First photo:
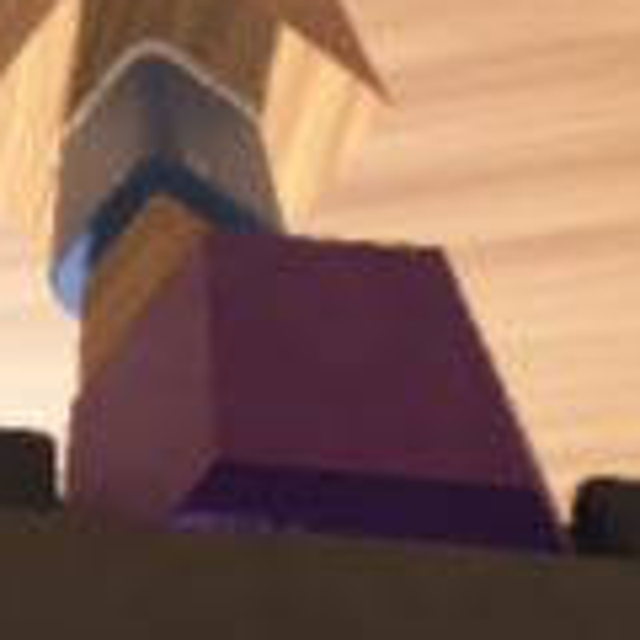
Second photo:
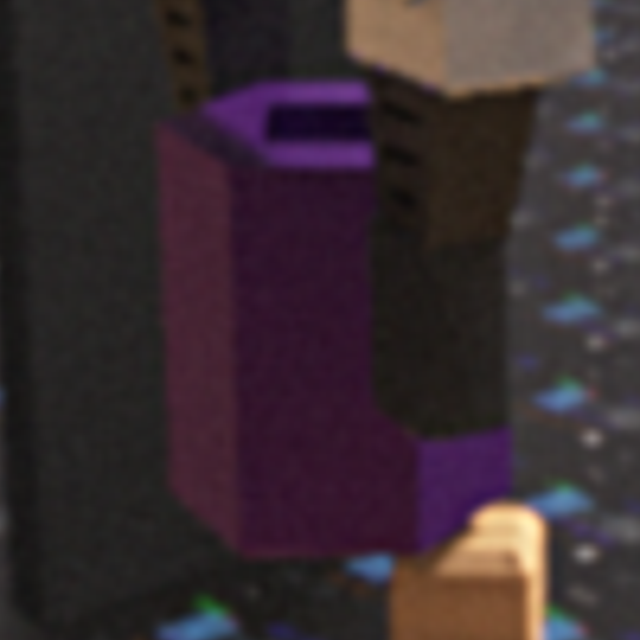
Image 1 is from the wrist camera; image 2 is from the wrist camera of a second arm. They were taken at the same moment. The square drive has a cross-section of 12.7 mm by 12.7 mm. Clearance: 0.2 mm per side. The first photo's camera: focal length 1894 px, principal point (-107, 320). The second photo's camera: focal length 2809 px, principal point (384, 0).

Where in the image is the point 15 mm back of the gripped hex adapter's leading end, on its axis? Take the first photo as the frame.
(313, 524)
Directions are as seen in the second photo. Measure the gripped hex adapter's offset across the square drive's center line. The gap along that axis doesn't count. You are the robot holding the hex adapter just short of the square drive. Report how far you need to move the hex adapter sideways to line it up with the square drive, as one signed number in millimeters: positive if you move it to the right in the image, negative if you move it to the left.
+11.2 mm
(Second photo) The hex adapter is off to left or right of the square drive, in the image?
Left
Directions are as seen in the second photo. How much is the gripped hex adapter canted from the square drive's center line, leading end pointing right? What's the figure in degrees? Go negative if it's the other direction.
-0.3
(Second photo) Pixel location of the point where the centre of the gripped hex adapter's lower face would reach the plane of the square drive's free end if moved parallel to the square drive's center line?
(341, 524)
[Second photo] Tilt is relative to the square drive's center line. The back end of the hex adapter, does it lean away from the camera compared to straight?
No
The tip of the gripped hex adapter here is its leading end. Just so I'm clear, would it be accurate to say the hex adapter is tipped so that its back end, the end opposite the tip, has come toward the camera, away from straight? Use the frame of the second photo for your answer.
Yes
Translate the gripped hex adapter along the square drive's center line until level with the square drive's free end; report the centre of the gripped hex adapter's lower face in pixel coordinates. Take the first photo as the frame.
(293, 403)
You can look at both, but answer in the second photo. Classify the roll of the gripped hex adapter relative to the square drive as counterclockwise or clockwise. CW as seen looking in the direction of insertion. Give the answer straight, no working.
Counterclockwise
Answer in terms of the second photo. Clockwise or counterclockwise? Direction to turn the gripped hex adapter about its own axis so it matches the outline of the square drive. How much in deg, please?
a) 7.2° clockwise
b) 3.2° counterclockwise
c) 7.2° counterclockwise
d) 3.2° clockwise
d
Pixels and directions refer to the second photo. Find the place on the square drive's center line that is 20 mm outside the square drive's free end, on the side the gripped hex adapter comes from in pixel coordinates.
(462, 315)
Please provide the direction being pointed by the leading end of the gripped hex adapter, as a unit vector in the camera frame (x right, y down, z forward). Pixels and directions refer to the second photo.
[0.02, 0.97, 0.23]
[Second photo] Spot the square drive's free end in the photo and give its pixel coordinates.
(466, 527)
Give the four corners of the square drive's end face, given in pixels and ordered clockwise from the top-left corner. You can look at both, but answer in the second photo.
(414, 504), (528, 506), (520, 551), (402, 548)
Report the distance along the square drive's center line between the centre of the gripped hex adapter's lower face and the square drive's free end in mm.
2.9 mm
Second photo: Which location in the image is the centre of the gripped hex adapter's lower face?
(341, 495)
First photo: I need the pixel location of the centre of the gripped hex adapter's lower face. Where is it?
(297, 420)
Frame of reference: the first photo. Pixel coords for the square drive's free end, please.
(191, 515)
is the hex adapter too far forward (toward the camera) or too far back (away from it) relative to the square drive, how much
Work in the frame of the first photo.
too far forward, 7.8 mm
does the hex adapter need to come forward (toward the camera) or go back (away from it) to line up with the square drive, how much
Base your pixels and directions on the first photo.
back, 7.8 mm
